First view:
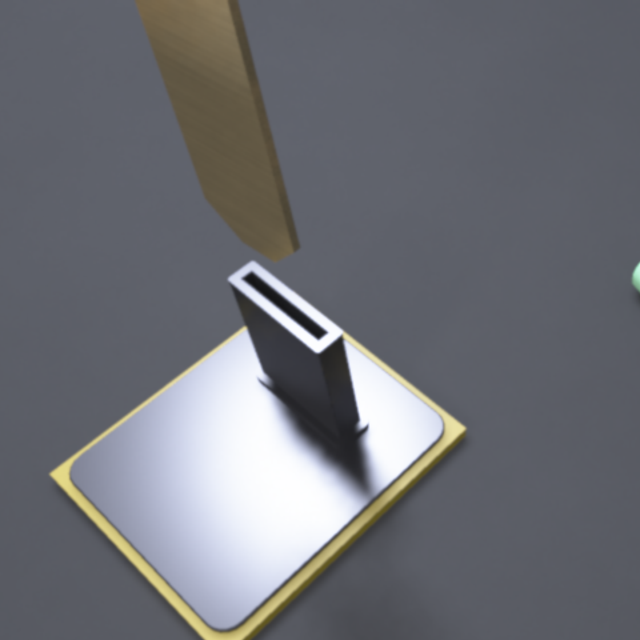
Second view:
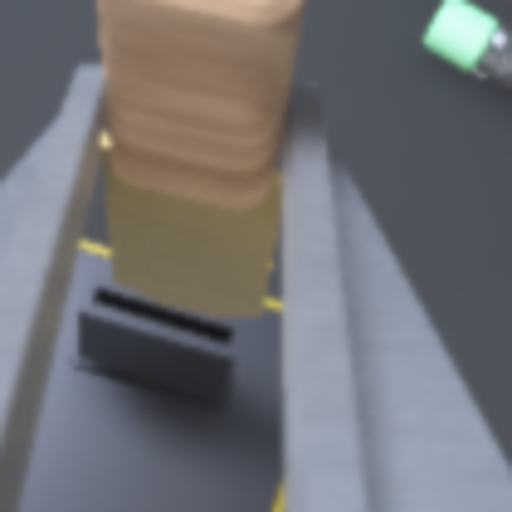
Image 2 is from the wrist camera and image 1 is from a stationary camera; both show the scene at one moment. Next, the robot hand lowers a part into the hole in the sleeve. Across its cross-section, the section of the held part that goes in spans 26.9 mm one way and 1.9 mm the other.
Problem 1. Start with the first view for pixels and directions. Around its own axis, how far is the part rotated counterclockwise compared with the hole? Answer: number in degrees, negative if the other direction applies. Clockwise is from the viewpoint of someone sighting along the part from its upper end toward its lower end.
3
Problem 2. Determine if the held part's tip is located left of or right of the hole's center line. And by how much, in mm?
1.6 mm left
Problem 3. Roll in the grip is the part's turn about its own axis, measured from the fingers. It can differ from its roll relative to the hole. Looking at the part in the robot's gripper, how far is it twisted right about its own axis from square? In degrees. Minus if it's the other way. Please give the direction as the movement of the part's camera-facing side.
-9
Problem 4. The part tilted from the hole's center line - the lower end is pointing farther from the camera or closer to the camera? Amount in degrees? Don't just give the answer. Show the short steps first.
If it were straight, the part would be seen about 44° from end-on
It's seen about 48° from end-on
Its upper end leans 48 - 44 = 4° farther from the camera, so its lower end points closer to the camera
=> 4 degrees closer
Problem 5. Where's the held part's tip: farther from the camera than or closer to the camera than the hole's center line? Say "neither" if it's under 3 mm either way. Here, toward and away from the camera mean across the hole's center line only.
Closer
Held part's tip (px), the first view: [260, 251]
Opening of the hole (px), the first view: [284, 305]
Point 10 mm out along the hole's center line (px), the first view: [276, 277]
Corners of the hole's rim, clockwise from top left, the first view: [240, 278], [251, 270], [330, 332], [318, 341]
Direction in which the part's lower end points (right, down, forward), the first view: [0.02, 0.59, 0.80]
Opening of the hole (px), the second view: [163, 316]
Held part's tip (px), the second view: [187, 308]
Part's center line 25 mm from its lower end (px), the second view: [189, 260]
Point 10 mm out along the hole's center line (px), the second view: [166, 302]
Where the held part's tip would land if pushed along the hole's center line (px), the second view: [178, 342]
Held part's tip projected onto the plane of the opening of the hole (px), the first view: [283, 325]
